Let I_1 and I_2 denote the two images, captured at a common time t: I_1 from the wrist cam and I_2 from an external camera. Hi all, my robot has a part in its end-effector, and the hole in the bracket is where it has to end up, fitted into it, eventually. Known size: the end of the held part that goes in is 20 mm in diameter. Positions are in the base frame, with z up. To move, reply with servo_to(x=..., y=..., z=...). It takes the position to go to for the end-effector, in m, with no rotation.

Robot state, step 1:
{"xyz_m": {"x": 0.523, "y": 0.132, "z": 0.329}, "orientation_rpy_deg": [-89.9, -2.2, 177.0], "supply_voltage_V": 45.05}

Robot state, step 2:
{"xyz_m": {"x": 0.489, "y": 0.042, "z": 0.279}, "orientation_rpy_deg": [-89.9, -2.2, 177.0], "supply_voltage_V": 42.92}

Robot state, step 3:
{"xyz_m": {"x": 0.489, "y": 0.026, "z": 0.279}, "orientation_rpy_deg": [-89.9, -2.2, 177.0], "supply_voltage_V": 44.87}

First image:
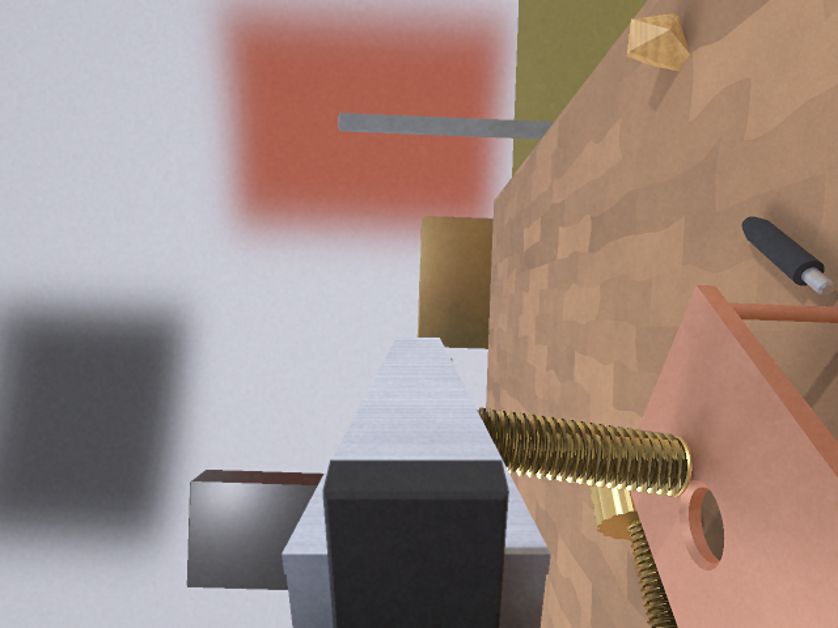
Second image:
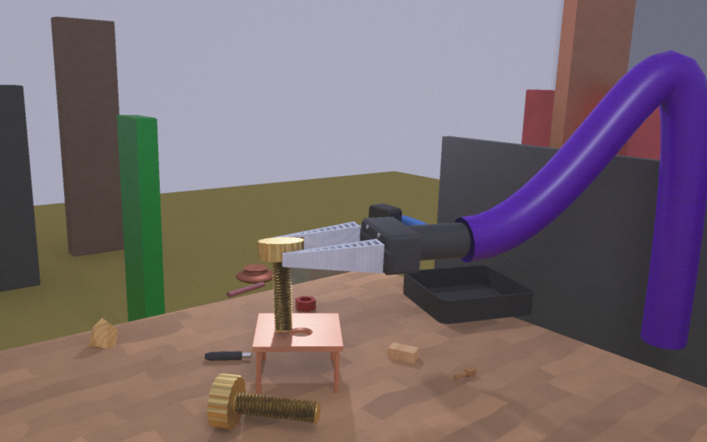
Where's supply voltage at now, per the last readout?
44.87 V
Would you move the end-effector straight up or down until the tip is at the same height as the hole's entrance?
servo_to(x=0.489, y=0.026, z=0.278)
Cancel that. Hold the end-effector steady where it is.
servo_to(x=0.489, y=0.026, z=0.279)
